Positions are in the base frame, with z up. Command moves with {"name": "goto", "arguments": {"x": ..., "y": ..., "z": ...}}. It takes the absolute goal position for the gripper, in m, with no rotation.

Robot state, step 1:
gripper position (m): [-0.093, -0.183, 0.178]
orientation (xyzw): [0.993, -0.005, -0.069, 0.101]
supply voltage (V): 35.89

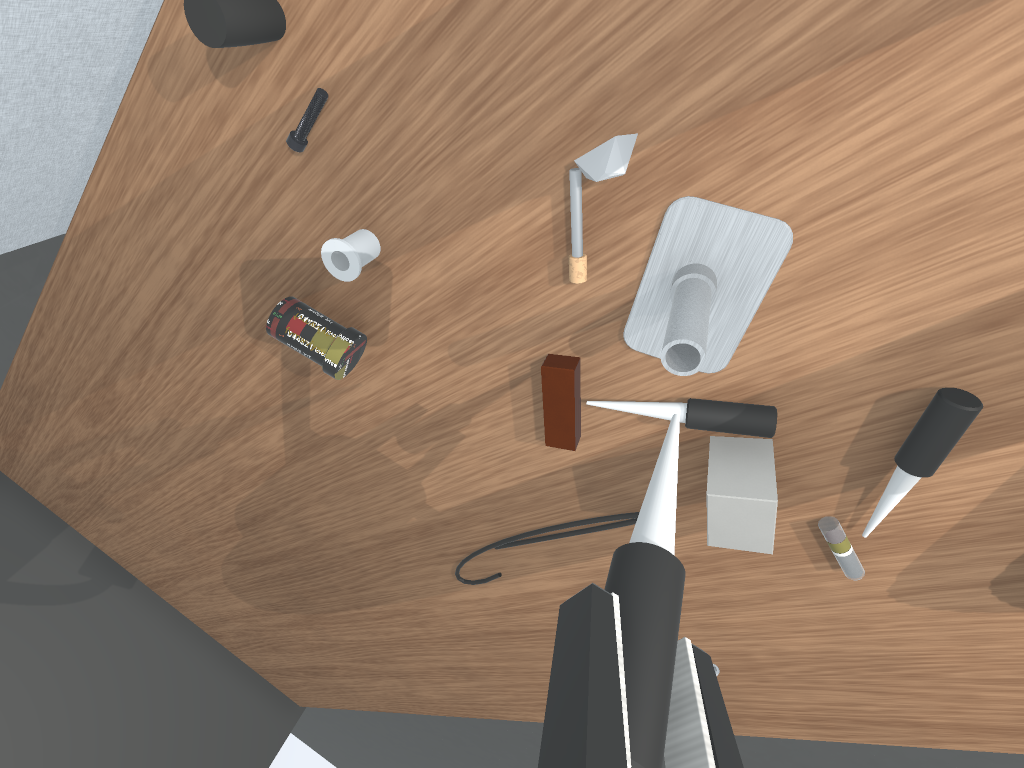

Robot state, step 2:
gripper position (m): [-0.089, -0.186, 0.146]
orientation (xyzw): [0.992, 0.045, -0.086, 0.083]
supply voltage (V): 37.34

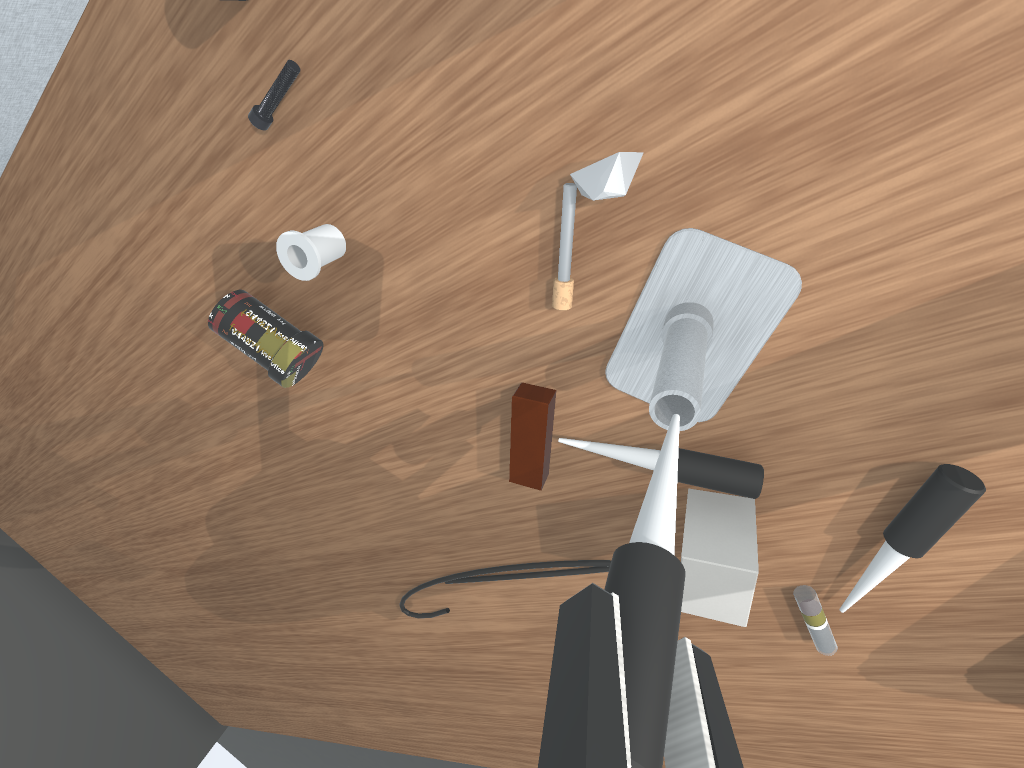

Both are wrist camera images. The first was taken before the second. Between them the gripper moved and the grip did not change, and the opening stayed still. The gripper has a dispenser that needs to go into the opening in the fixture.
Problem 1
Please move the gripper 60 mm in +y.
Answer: {"name": "goto", "arguments": {"x": -0.089, "y": -0.126, "z": 0.146}}

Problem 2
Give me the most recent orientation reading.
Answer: [0.992, 0.045, -0.086, 0.083]
